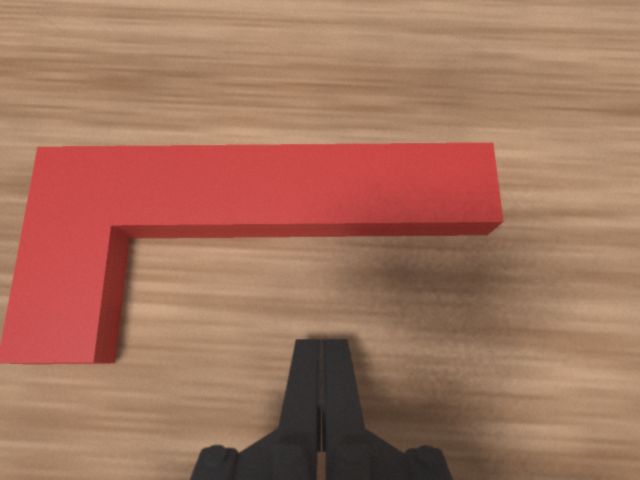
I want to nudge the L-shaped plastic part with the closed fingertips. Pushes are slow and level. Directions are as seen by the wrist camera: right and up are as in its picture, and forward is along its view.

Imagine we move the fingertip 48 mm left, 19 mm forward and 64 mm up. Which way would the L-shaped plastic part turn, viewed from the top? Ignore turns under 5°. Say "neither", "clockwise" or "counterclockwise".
neither
